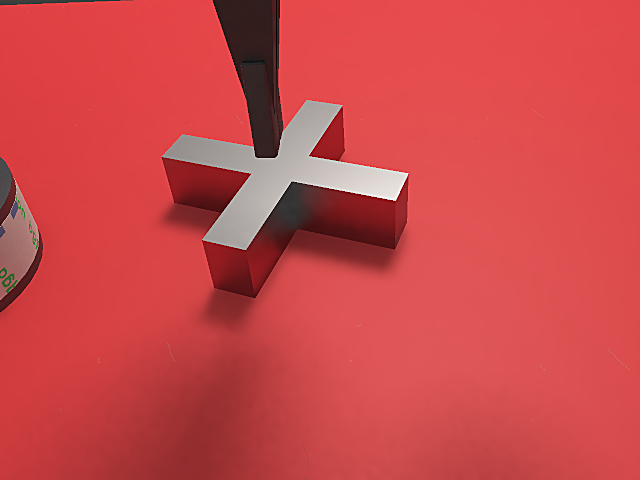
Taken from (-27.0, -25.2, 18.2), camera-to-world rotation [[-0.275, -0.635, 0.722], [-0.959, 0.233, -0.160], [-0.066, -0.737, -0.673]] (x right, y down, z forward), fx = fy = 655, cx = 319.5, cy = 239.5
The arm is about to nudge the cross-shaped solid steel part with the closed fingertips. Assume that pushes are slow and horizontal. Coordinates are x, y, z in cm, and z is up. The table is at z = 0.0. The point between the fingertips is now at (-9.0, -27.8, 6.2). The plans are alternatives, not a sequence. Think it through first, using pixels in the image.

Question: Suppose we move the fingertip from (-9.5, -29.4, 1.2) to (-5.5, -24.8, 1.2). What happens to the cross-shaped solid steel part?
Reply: Center of mass: (283, 189)
Path: (328, 251) to (194, 215)
Looking along the push, its line passes 2.7 cm left of the center of mass.
Pushing on the left turns it clockwise.
Answer: It slides, and turns clockwise by about 40° (seen from above).

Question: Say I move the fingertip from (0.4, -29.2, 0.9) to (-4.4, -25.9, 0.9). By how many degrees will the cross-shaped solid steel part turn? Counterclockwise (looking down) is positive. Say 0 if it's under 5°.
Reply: Center of mass: (283, 189)
Path: (268, 124) to (216, 197)
Looking along the push, its line passes 2.8 cm right of the center of mass.
Pushing on the right turns it counterclockwise.
Answer: 27
